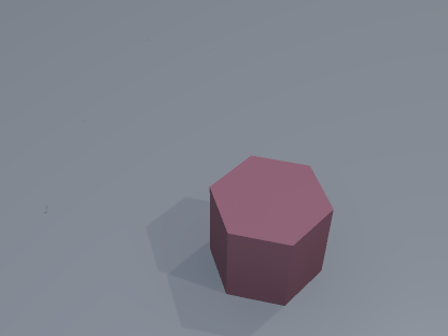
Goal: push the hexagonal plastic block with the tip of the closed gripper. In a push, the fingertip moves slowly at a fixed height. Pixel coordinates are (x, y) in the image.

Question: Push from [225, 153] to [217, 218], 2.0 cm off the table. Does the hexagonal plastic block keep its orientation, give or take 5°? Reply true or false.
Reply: false
